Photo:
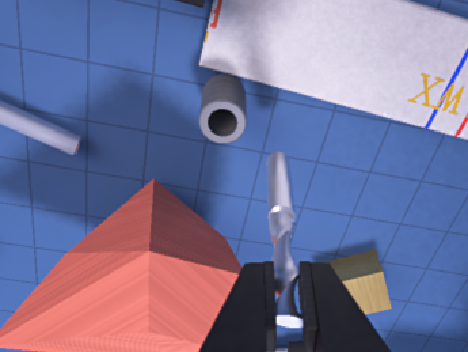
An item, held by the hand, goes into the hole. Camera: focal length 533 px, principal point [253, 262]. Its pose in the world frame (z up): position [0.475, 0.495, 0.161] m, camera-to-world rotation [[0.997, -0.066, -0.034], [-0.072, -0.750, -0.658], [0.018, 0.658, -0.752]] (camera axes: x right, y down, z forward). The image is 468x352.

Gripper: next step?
Move the item 15.9 mm left and 11.7 mm towards the camera. Then guide it straight in.
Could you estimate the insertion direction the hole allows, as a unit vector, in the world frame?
[0.00, 0.00, -1.00]
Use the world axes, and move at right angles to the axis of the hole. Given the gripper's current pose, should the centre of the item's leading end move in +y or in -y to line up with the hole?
+y
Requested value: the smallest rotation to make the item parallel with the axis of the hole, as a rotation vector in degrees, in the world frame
[1, 1, 0]
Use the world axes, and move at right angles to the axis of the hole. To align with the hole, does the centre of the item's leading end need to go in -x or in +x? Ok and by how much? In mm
-x, 15.3 mm
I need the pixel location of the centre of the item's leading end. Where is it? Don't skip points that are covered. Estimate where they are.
[277, 161]
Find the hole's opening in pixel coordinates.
[222, 122]
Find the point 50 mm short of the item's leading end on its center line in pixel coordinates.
[285, 270]
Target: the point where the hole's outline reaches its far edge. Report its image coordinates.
[223, 136]
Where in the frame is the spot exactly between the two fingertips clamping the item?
[286, 272]
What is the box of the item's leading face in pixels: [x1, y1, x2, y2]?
[268, 152, 287, 169]
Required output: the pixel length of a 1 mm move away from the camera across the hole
3.2
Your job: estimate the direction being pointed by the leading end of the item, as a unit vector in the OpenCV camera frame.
[0.00, -0.64, 0.77]
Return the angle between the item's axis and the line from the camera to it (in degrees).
29 degrees
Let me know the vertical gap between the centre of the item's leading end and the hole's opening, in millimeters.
2.4 mm
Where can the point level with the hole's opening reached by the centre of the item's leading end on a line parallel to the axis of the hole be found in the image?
[277, 157]
